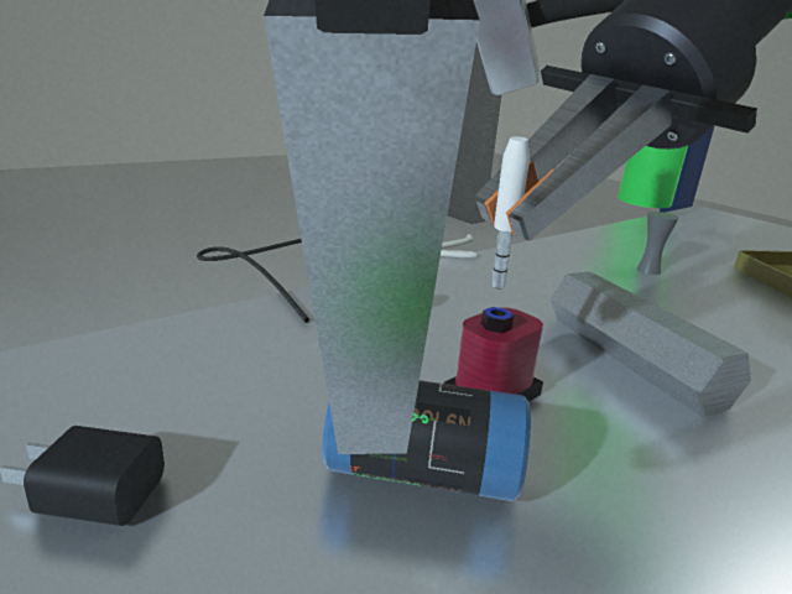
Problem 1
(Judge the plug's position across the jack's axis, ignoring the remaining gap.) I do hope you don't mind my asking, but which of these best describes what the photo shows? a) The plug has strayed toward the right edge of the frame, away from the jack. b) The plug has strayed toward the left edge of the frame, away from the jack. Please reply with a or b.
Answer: b
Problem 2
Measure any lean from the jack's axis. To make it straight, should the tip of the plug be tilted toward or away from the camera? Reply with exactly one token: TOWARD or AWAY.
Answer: TOWARD
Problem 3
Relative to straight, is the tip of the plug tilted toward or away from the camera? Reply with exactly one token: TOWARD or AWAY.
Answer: AWAY
